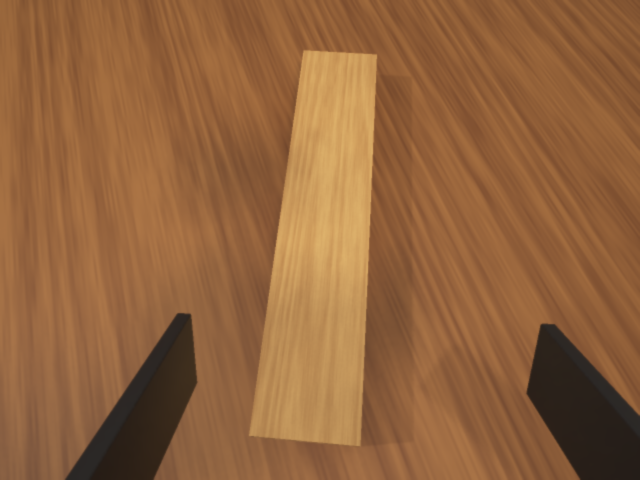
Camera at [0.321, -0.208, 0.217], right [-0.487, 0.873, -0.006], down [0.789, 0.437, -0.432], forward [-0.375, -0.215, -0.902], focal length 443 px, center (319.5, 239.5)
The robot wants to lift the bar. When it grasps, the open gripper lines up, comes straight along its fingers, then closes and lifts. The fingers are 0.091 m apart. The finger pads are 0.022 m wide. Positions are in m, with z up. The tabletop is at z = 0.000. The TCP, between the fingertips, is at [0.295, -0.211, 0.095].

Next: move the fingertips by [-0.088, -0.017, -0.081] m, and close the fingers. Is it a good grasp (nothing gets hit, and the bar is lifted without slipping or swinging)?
No
